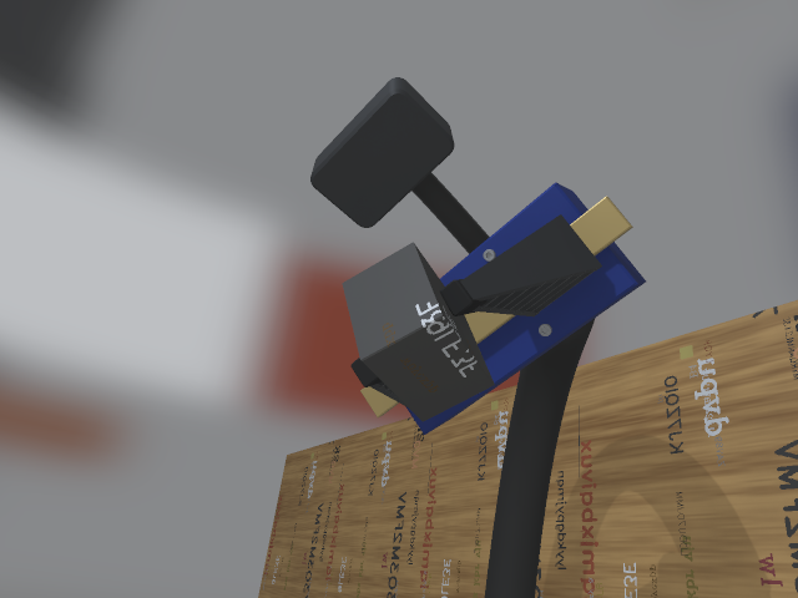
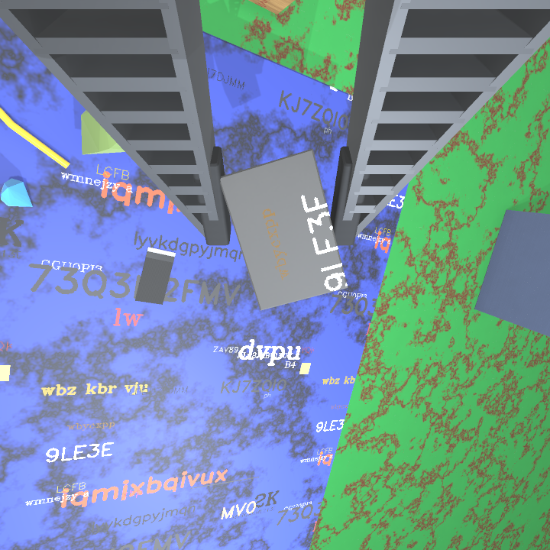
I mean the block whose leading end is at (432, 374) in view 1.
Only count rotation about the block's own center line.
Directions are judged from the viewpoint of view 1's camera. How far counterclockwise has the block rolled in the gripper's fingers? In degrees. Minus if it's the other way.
-16
